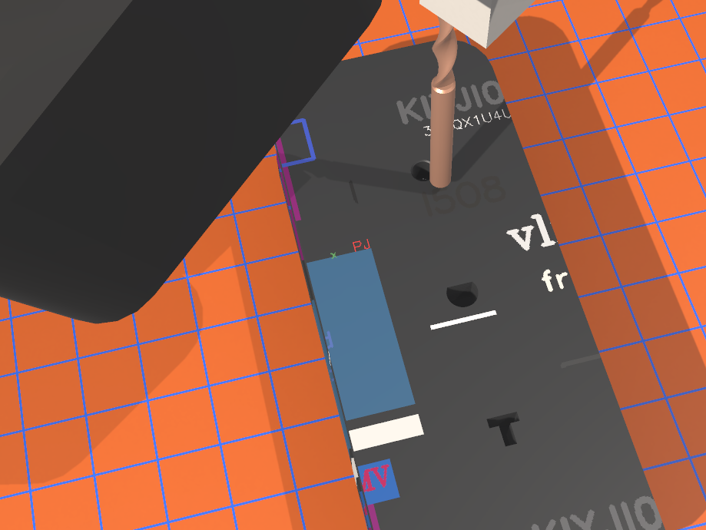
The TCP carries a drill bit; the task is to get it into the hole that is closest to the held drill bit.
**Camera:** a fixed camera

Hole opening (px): [423, 170]
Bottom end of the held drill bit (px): [440, 179]
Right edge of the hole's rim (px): [434, 171]
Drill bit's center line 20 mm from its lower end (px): [442, 116]
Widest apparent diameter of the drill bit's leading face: 21 px
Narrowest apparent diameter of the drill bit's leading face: 18 px
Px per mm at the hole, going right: 5.4
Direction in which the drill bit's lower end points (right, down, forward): [0.06, 0.48, 0.88]
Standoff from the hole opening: 2.5 mm
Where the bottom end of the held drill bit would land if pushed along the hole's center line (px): [439, 186]
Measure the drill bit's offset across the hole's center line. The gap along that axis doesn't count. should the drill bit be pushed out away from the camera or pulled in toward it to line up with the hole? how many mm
pushed out away from the camera, 3.2 mm
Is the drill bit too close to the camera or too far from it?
Too close
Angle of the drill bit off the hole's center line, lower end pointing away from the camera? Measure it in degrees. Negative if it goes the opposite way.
-1.4
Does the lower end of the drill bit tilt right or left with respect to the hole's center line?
Right
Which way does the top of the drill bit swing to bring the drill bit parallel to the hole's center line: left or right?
Right
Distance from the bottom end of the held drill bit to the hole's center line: 4.6 mm
